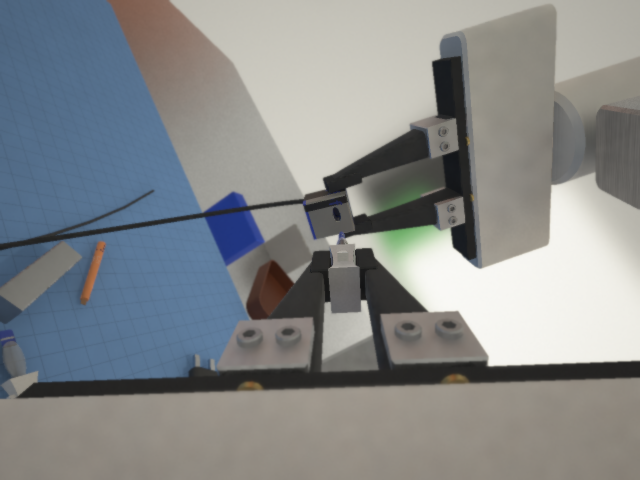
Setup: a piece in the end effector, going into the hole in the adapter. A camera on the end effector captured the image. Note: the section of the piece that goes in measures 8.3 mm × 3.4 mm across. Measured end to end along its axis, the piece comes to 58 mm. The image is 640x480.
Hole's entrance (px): [336, 214]
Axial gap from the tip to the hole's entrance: 21.3 mm
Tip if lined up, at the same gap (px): [336, 232]
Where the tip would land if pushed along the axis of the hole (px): [341, 220]
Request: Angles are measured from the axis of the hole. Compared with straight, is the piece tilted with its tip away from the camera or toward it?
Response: It's tilted with its tip away from the camera.
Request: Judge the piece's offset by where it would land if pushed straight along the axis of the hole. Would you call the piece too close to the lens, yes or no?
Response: No
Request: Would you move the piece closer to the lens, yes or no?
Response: Yes
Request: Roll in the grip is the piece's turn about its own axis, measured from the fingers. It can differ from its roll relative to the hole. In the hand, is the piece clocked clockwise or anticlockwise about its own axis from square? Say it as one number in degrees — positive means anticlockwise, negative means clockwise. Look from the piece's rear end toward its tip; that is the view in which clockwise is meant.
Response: 0.0
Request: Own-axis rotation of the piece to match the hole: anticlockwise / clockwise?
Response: Anticlockwise
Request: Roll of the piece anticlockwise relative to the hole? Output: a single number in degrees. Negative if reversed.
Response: -10.5
